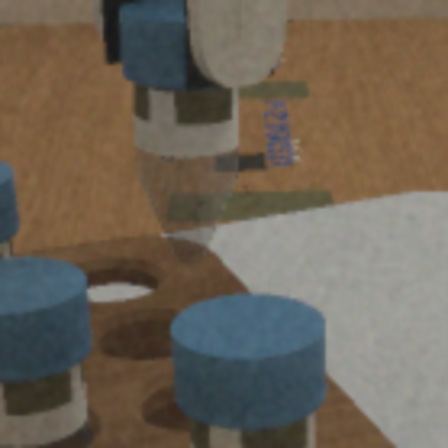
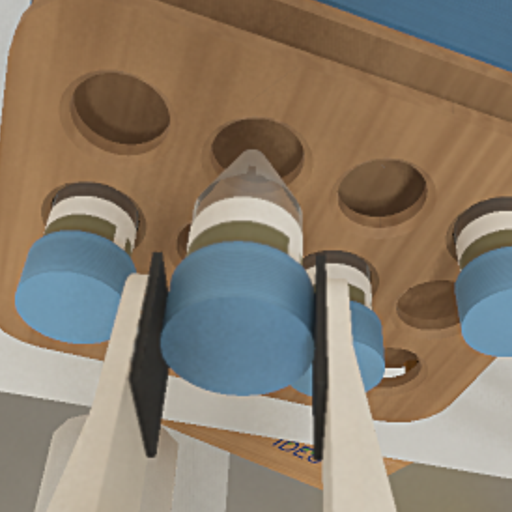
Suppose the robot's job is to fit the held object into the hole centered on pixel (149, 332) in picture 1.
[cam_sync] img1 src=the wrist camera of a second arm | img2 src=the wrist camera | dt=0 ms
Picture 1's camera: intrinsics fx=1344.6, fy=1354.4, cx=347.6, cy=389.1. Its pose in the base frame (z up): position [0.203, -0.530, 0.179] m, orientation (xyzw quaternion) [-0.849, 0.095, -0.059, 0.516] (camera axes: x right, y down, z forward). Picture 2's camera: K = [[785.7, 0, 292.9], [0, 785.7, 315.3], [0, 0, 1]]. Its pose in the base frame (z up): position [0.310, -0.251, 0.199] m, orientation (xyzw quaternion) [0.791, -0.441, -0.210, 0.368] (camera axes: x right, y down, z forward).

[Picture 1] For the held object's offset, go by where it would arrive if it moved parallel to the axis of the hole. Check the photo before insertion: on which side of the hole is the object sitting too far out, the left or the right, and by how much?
The right, 8.4 mm

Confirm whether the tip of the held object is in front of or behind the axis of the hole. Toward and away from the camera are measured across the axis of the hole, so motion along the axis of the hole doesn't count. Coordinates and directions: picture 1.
behind

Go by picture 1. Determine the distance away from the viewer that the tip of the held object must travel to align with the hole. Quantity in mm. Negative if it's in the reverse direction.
-6.1

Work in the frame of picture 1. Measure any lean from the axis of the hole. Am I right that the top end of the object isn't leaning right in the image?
No

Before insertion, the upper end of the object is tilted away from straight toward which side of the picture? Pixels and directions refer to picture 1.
Right

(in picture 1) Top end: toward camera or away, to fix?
toward

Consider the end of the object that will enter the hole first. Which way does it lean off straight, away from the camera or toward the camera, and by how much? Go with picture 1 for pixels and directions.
Toward the camera, 2°
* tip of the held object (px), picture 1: (189, 259)
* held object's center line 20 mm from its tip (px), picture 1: (187, 155)
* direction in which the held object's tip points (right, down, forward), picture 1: [-0.03, 0.90, 0.43]
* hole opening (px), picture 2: (257, 162)
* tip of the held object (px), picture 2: (252, 159)
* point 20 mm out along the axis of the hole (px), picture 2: (253, 231)
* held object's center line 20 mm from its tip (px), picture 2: (247, 231)
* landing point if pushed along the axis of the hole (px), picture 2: (255, 120)
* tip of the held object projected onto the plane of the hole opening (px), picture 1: (193, 317)

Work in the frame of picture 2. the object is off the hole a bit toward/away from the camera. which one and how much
toward, 10.3 mm

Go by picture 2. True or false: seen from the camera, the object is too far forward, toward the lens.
True
